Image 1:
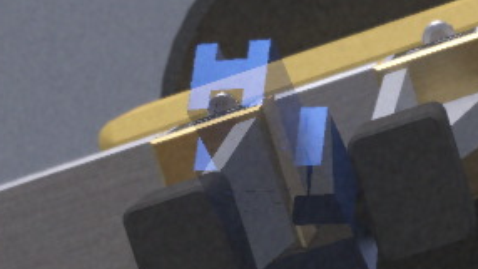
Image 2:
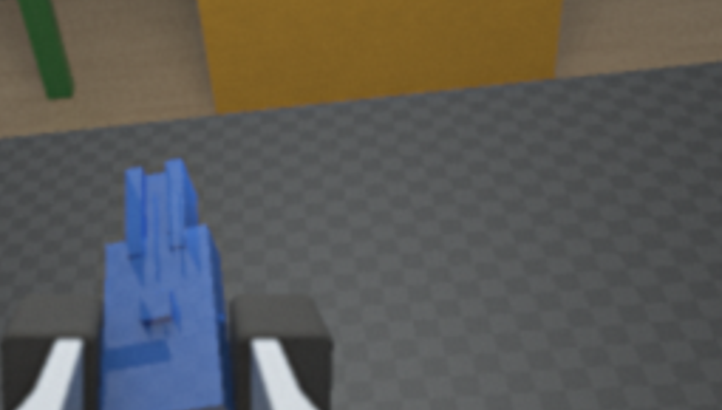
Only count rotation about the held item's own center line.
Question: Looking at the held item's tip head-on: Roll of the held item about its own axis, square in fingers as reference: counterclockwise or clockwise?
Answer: Clockwise
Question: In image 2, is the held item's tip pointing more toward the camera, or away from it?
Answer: Away
